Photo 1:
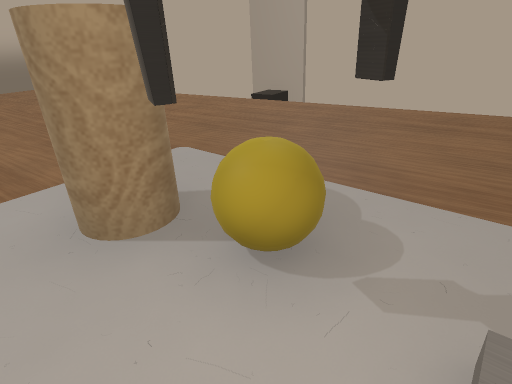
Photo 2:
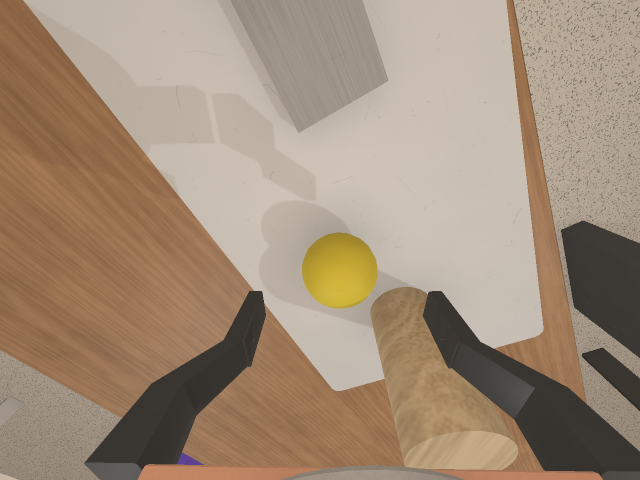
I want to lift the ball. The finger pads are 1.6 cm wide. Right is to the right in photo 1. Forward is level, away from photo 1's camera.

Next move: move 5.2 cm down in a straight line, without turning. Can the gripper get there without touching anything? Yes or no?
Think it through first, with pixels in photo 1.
Path of the gripper's tip: (281, 88) to (282, 210)
Height above the table: 7.7 cm to 2.5 cm
Nothing is in the way.
Answer: Yes
